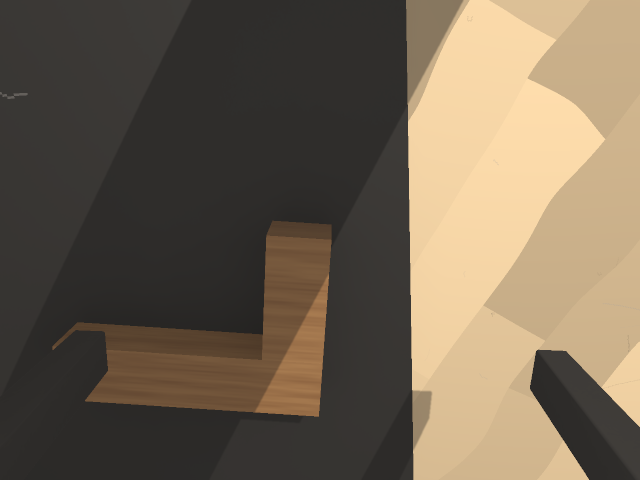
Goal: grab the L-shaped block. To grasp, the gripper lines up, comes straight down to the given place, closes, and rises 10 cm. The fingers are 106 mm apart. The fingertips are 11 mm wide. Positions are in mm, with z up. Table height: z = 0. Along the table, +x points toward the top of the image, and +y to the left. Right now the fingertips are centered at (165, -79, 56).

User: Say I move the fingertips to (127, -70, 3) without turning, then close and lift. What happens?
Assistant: A finger hits the L-shaped block on the way in.

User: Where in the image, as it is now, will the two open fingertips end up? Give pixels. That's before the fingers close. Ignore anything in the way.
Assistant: (154, 374) and (445, 387)

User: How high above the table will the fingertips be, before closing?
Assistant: 3 mm
